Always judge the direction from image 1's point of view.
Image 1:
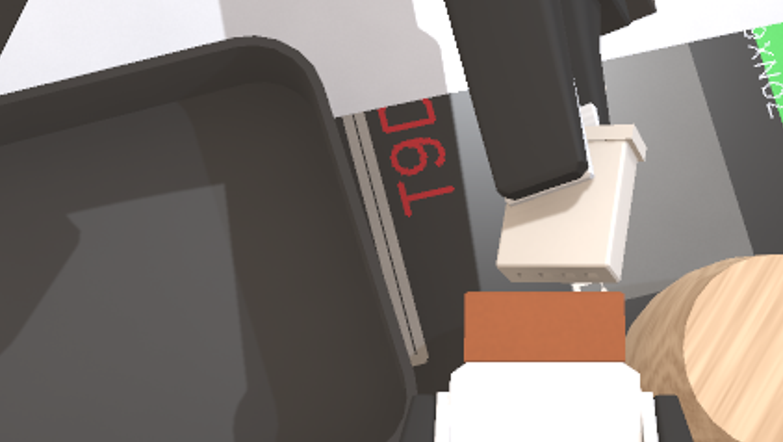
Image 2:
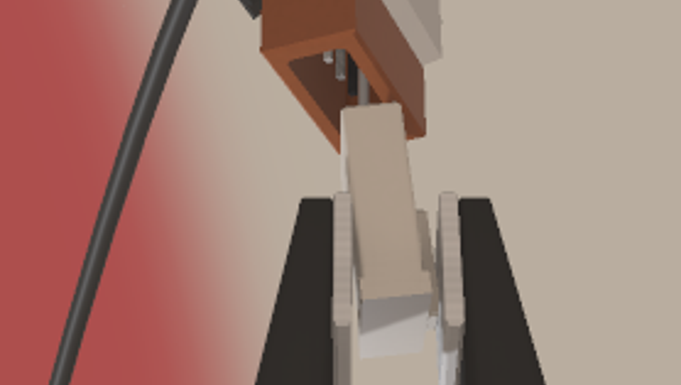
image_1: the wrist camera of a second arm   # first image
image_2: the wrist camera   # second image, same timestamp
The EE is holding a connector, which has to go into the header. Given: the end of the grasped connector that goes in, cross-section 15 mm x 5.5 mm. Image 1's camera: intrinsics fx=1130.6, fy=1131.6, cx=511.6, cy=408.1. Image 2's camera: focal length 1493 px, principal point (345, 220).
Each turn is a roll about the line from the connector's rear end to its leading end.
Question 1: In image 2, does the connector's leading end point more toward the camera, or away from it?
Away
